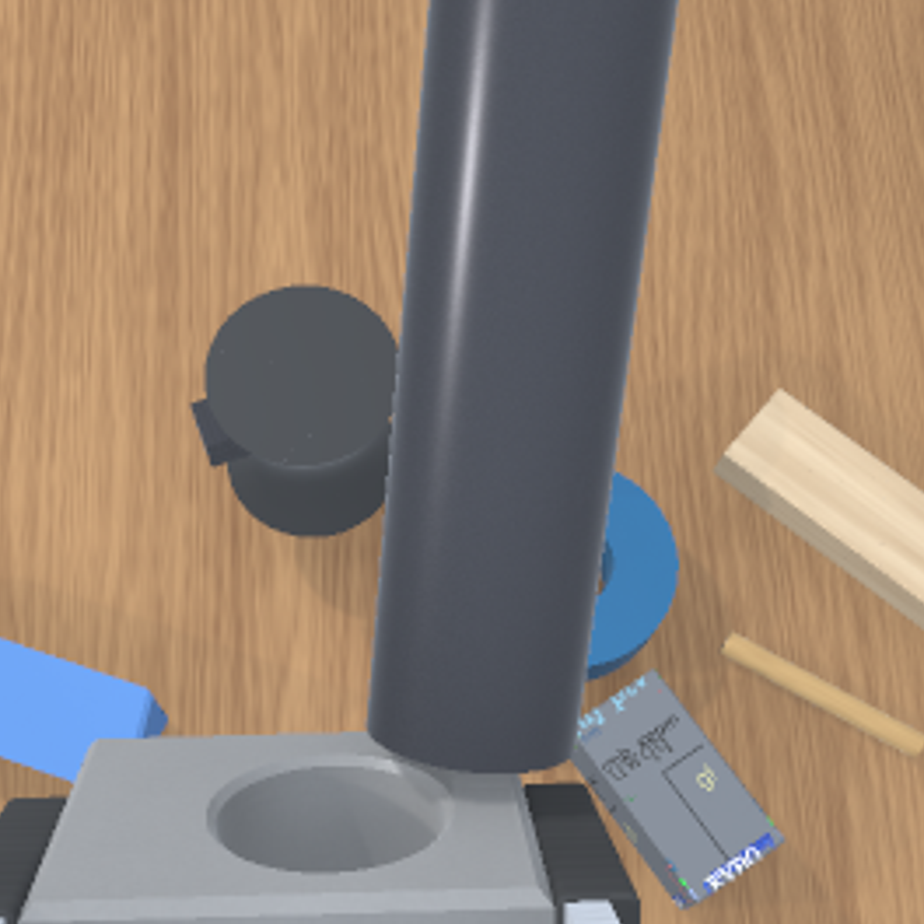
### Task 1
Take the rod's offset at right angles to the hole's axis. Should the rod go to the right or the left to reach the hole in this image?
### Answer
The left
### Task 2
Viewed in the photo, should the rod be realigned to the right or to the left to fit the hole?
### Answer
Left
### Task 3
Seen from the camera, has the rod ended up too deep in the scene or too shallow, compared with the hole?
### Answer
Too deep
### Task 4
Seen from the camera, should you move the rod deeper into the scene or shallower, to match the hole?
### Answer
Shallower
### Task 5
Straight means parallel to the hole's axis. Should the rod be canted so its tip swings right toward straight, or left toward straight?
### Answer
Right
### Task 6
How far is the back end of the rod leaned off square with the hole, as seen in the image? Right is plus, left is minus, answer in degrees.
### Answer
6°
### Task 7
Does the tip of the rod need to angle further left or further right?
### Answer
Further right
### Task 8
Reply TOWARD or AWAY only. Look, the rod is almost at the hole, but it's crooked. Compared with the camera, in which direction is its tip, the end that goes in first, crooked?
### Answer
TOWARD
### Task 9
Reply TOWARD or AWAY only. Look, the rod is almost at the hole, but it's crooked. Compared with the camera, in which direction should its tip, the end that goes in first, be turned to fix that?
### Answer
AWAY
